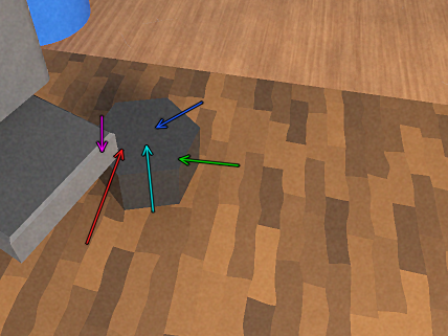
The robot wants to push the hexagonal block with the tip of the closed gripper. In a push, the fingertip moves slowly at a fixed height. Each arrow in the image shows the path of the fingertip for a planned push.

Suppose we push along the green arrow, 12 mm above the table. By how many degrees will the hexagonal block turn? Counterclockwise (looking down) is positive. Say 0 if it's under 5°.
0
